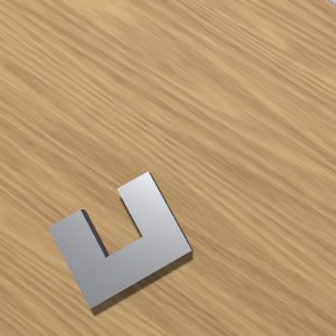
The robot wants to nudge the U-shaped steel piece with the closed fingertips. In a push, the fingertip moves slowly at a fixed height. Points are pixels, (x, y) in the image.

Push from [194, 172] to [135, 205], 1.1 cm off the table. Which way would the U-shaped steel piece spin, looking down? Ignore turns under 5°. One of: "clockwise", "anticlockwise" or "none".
anticlockwise

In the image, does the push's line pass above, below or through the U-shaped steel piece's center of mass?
Above it

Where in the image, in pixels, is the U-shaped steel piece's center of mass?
[124, 243]

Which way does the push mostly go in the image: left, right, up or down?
left
